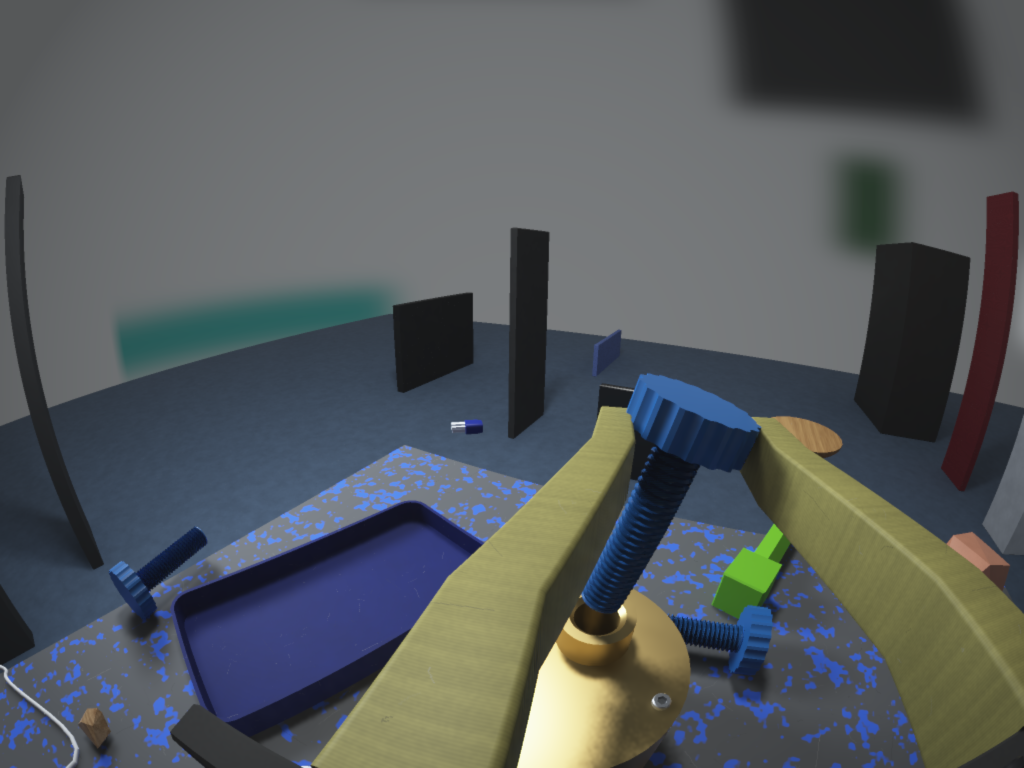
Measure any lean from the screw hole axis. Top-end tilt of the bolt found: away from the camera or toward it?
The top end is tilted 5° away from the camera.
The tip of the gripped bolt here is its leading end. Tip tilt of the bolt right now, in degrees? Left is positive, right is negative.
+15°
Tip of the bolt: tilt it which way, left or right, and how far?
15° to the right
